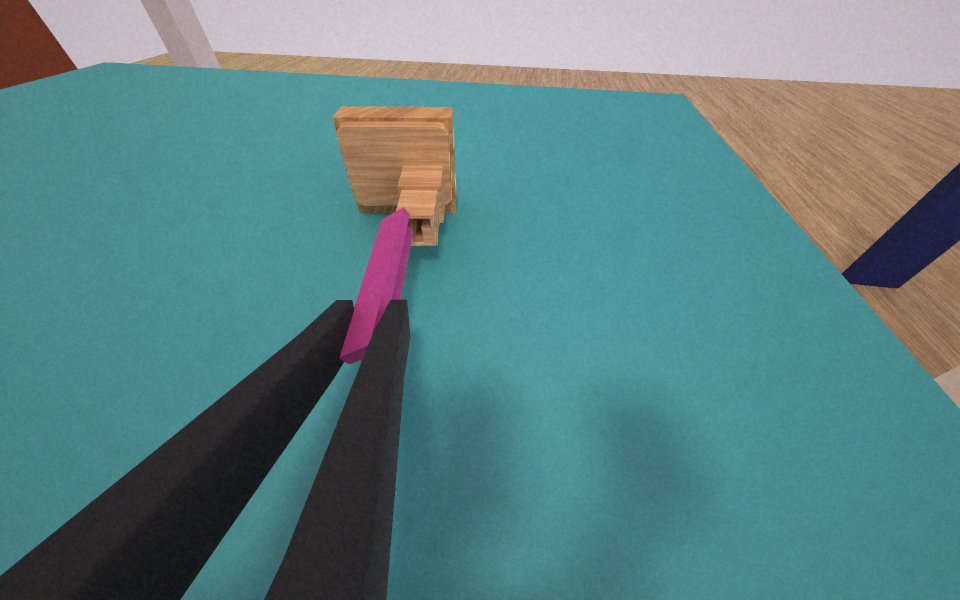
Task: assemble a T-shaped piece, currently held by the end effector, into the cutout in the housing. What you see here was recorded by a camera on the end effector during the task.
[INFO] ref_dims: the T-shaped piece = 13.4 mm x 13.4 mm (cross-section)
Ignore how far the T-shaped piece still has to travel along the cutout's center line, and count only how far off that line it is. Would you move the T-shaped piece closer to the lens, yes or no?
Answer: No
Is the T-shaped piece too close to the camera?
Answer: Yes.
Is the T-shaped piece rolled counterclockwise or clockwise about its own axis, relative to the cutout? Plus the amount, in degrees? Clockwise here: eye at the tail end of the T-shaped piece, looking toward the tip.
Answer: counterclockwise, 31°
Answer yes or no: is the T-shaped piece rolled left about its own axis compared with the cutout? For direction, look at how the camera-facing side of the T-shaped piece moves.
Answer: yes
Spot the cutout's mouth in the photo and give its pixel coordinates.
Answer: [416, 231]
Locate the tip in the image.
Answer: [401, 223]
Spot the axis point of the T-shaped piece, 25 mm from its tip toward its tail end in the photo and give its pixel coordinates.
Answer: [393, 255]
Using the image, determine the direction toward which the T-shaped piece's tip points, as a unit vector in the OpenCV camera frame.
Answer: [-0.02, -0.73, 0.69]
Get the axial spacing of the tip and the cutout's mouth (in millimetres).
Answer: 2 mm
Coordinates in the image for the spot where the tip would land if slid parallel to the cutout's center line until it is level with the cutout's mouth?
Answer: [402, 221]
